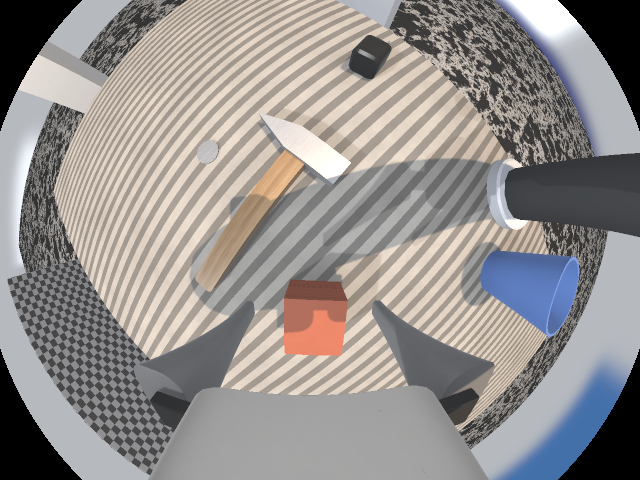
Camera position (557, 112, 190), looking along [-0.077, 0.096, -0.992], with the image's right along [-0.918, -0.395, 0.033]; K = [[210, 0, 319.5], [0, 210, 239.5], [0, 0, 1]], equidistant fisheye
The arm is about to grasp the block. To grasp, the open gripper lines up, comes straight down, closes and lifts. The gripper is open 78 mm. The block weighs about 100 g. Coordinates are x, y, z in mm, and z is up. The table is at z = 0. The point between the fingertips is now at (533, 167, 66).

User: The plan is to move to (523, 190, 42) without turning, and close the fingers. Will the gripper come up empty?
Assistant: No.

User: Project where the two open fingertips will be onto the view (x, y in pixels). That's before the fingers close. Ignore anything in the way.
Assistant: (265, 324) and (361, 323)
